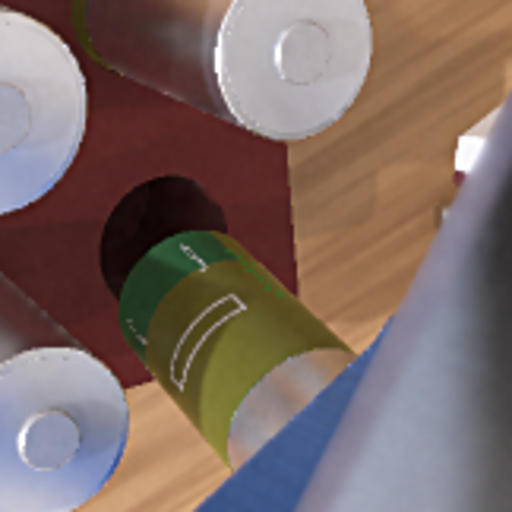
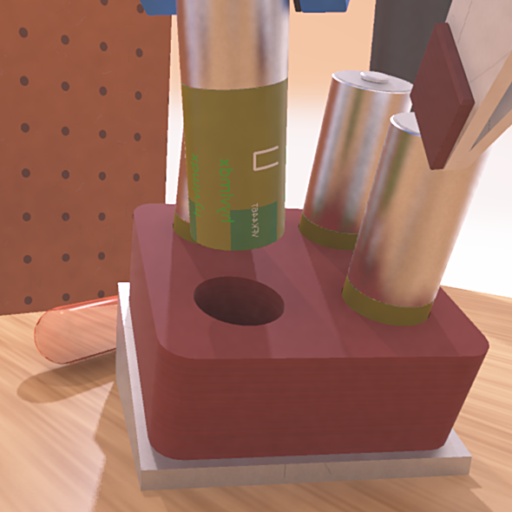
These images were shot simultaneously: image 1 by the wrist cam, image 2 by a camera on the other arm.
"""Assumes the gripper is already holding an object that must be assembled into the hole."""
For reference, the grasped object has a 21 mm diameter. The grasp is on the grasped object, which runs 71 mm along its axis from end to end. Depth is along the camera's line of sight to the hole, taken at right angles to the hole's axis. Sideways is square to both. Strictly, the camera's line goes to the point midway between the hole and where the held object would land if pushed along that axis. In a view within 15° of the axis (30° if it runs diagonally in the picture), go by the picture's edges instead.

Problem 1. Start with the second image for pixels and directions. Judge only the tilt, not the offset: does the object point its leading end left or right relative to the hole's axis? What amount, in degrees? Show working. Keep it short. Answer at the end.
Leading end at (237, 231)
30 mm back along its center line: (234, 91)
If it were straight, that would be at (259, 93)
The difference has a component of 25.3 px left
At about 5.06 px/mm, that's 25.3 / 5.06 = 5.0 mm
Its back end leans asin(5.0 / 30) = 10° that way, so its leading end points right
Answer: right, 10°

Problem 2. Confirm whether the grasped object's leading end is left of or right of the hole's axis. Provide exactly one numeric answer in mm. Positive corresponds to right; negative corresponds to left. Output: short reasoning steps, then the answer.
Leading end at (237, 231), hole at (239, 299)
Gap along the axis ≈ 15.2 mm
Pushed straight in, it lands at (227, 289)
Its miss has a component of 12.9 px left
Scale that way ≈ 4.27 px/mm
Offset = 12.9 / 4.27 = 3.0 mm
Answer: -3.0

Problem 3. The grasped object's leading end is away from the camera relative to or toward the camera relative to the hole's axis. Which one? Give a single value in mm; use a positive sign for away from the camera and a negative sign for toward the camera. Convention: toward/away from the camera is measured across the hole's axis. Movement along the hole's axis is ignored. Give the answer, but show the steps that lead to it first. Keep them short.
The second image: leading end at (237, 231), hole at (239, 299)
The first image: leading end at (186, 297), hole at (164, 246)
Let g be the gap along the axis, d the offset away from the second image's camera, and s the offset to the right in the second image
s ≈ -3.0 mm
In the second image it looks 14.9 mm out along the axis: 0.86 g + 0.51 d + 0.01 s = 14.9
In the first image it looks 6.3 mm out along the axis: 0.53 g - 0.76 d - 0.38 s = 6.3
Solving: g = 15.1 mm, d = 3.8 mm
Answer: 3.8
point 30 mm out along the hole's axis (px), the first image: (269, 311)
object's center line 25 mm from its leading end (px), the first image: (274, 392)
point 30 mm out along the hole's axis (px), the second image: (260, 176)
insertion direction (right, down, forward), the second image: [-0.11, 0.82, 0.57]
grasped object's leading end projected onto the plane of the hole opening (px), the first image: (139, 264)

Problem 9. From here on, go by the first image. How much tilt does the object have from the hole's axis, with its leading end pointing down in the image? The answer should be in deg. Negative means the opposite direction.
-9

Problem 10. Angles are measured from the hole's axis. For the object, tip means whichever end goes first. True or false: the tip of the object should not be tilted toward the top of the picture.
True

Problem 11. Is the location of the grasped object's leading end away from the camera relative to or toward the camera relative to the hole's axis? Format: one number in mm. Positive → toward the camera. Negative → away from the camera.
2.0
